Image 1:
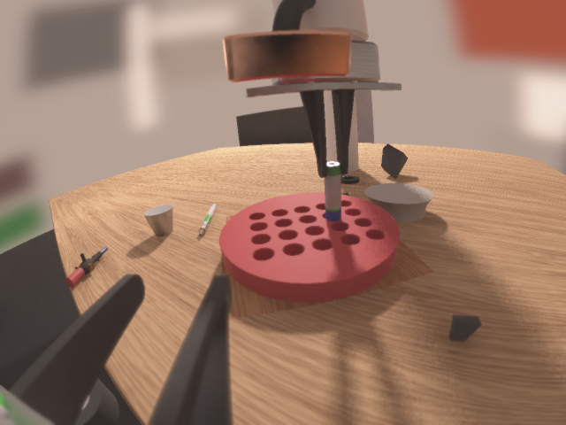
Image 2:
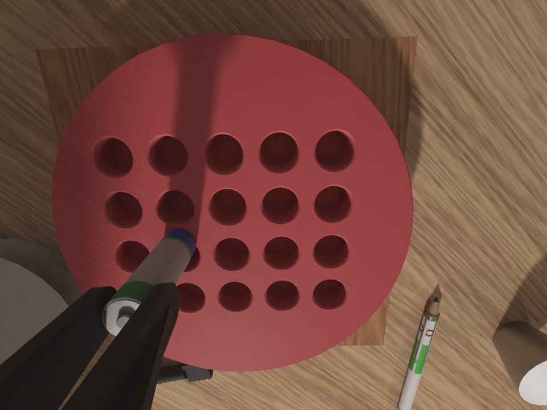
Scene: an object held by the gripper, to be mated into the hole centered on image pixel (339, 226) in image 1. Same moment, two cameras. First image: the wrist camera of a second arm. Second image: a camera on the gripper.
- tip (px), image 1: (333, 217)
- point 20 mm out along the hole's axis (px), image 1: (340, 204)
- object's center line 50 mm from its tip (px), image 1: (331, 163)
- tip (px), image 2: (180, 243)
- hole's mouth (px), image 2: (175, 208)
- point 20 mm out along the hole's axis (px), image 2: (157, 226)
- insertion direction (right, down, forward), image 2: [0.00, -0.31, 0.95]
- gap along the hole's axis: 0.3 mm
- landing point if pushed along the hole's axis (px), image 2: (180, 243)
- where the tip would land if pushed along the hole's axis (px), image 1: (333, 218)
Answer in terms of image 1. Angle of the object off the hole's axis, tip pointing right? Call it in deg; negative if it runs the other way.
+1.0
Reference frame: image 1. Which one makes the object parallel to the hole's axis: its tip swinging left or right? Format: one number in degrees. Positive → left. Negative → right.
+1.0
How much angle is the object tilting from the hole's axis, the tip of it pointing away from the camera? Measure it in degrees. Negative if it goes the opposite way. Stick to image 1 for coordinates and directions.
+1.2
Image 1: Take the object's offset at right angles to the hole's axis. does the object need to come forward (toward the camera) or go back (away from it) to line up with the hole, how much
forward, 15.1 mm
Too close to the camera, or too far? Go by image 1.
Too far.
